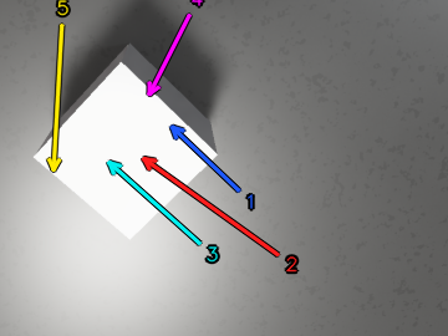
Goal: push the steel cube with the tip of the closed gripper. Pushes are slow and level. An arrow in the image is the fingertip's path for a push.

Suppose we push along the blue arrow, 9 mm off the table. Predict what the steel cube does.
It slides, and turns counterclockwise by about 15° (seen from above).
